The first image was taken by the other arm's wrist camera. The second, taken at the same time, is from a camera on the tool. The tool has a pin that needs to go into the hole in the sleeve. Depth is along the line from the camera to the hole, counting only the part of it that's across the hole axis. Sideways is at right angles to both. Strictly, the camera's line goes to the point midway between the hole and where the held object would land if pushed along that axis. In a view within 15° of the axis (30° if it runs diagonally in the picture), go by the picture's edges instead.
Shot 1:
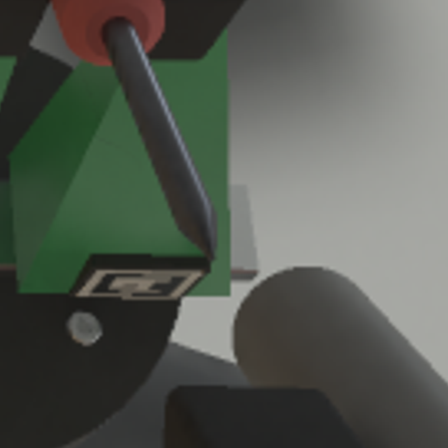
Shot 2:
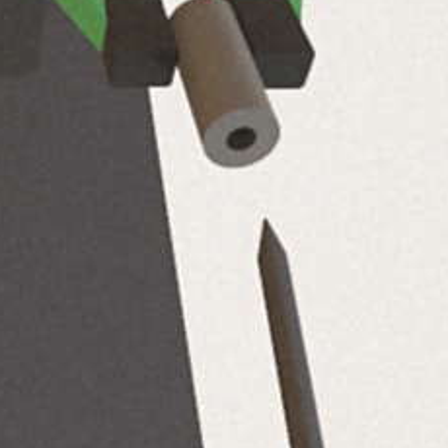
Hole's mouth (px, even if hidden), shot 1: (304, 334)
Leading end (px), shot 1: (213, 259)
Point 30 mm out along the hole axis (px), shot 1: (188, 188)
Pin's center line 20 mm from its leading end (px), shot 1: (155, 121)
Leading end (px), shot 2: (265, 219)
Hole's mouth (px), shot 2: (241, 139)
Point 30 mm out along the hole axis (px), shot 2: (302, 306)
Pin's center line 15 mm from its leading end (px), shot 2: (286, 333)
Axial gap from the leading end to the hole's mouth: 17.2 mm
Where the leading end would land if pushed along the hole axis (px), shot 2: (233, 130)
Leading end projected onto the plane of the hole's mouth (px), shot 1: (282, 352)
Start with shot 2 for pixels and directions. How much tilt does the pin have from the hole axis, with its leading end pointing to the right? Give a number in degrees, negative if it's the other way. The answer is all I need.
+8
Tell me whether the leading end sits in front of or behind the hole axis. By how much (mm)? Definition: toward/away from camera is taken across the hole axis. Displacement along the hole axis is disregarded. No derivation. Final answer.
In front, 1.9 mm
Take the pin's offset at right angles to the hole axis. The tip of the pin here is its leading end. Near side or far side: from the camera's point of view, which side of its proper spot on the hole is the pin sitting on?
Near side
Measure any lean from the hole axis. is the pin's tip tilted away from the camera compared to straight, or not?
no
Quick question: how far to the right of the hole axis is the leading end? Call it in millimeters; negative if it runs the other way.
-0.6
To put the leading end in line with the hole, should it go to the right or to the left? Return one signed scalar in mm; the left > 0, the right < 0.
-0.6
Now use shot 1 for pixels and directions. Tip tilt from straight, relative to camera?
13° away from the camera.
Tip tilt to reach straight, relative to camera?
13° toward the camera.
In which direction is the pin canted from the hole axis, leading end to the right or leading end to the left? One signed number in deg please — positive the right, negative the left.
-10
